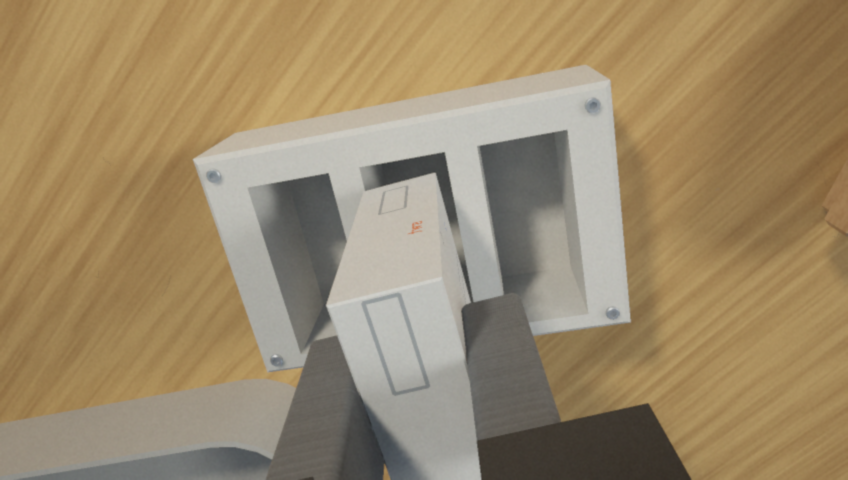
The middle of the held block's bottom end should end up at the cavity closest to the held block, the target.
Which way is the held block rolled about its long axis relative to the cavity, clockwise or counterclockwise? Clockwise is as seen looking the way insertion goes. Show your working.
Across its leading end, its midline runs from [391, 274] to [457, 258]
Matched to the cavity, that would run from [391, 272] to [457, 260]
So it's rolled about 4° counterclockwise
=> Counterclockwise
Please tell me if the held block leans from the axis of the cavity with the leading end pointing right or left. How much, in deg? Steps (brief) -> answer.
Leading end at [424, 266]
50 mm back along its center line: [424, 354]
If it were straight, that would be at [410, 358]
The difference has a component of 13.0 px right
At about 4.42 px/mm, that's 13.0 / 4.42 = 2.9 mm
Its tail end leans asin(2.9 / 50) = 3° that way, so its leading end points left
=> Left, 3°
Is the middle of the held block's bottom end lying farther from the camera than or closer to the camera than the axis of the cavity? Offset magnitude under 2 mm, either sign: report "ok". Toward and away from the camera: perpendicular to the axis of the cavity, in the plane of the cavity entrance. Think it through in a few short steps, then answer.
Leading end at [424, 266], cavity at [421, 252]
Gap along the axis ≈ 2.4 mm
Pushed straight in, it lands at [424, 263]
Its miss has a component of 10.3 px farther from the camera
Scale that way ≈ 2.99 px/mm
Offset = 10.3 / 2.99 = 3.4 mm
=> Farther
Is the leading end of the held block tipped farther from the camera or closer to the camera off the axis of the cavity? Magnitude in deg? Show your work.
Leading end at [424, 266]
50 mm back along its center line: [424, 354]
If it were straight, that would be at [410, 358]
The difference has a component of 6.1 px closer to the camera
At about 3.75 px/mm, that's 6.1 / 3.75 = 1.6 mm
Its tail end leans asin(1.6 / 50) = 2° that way, so its leading end points farther from the camera
=> Farther, 2°
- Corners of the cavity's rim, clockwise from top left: [359, 167], [445, 151], [479, 329], [401, 340]
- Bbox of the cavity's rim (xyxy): [359, 151, 479, 340]
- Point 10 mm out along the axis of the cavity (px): [419, 266]
